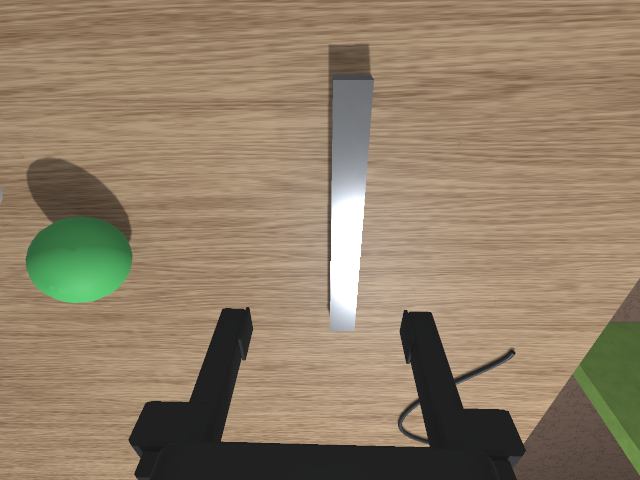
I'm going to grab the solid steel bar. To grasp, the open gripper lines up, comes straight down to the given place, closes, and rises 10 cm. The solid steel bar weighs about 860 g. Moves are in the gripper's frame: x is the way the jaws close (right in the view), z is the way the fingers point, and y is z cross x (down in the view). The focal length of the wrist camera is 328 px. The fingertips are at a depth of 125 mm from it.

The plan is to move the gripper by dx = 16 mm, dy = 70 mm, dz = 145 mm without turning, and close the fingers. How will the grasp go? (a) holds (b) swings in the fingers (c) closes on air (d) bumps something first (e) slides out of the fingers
a

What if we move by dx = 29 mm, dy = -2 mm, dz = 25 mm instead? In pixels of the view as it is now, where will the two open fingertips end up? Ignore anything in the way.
[326, 271] and [457, 273]

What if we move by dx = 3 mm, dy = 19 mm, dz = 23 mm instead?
[272, 307] and [393, 309]
